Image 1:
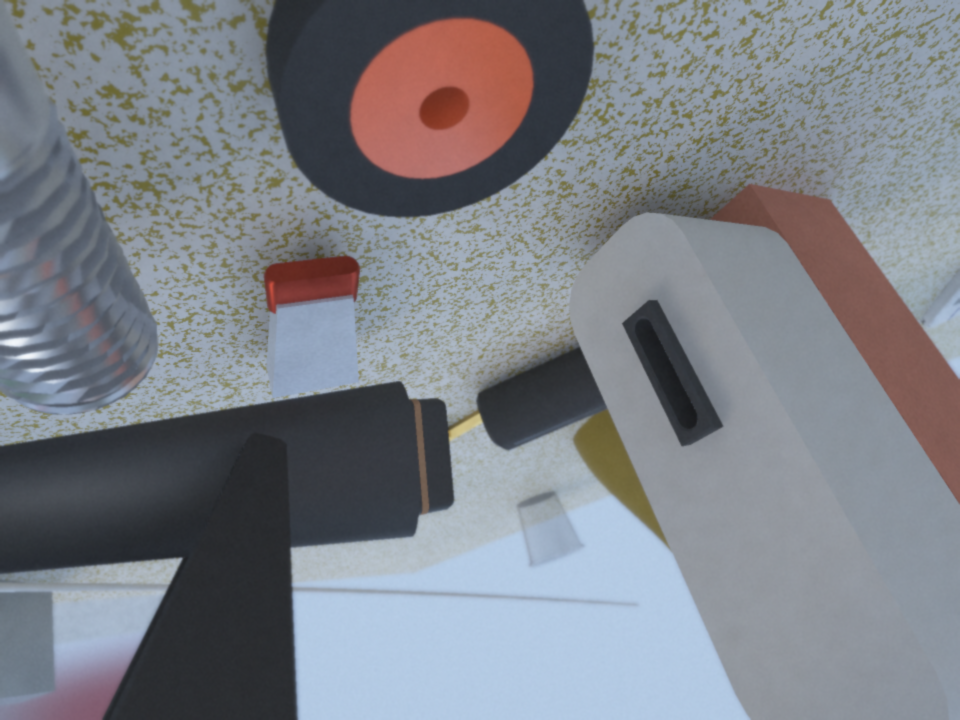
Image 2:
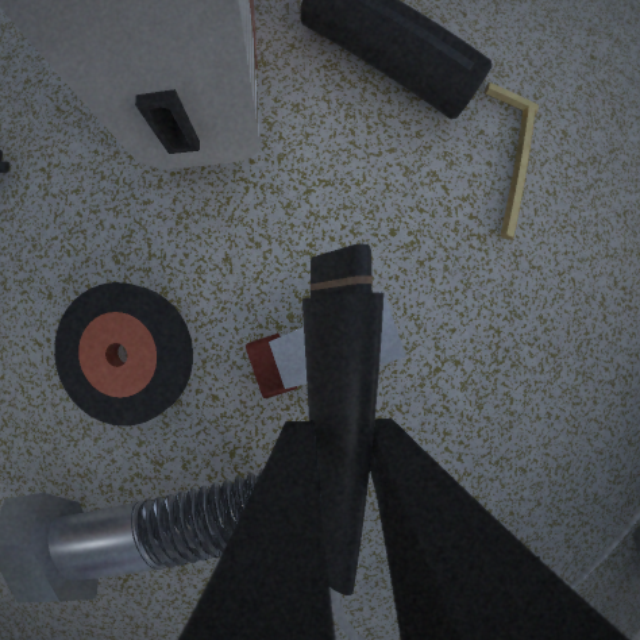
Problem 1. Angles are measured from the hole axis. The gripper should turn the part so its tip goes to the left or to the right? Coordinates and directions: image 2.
So the tip goes to the left.
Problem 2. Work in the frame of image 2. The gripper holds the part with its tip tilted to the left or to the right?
The tip is tilted to the right.
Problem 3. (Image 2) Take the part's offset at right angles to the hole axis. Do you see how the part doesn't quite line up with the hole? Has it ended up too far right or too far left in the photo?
It's ended up too far right.
